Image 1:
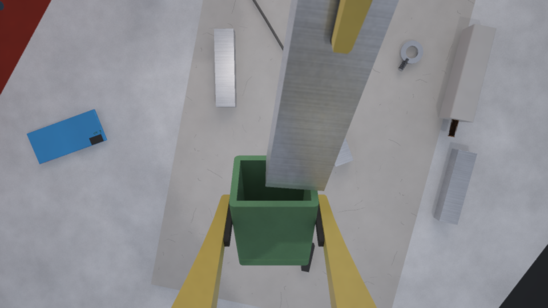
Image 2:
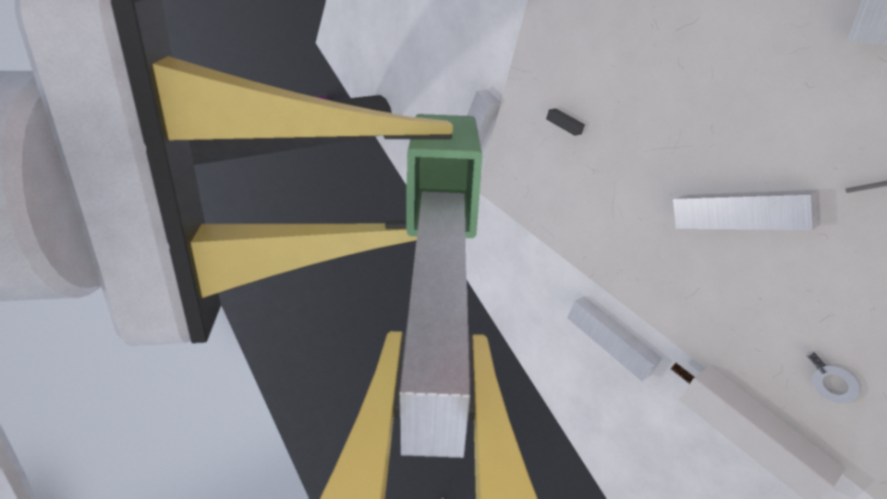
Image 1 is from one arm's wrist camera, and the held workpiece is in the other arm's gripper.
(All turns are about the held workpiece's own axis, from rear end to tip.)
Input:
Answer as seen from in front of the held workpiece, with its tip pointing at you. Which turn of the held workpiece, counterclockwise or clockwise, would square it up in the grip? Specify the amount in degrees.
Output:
0 degrees
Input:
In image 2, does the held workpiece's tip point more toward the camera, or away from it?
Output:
Away
